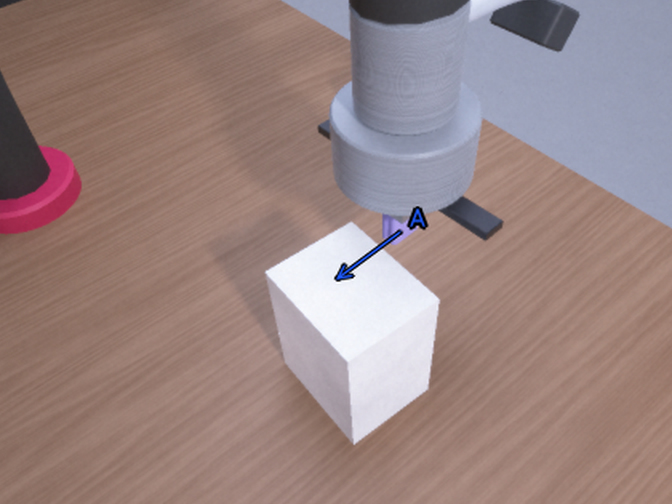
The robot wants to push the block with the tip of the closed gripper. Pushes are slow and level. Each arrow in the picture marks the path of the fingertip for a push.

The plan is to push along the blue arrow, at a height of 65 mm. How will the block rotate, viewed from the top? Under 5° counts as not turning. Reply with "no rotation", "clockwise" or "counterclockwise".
counterclockwise
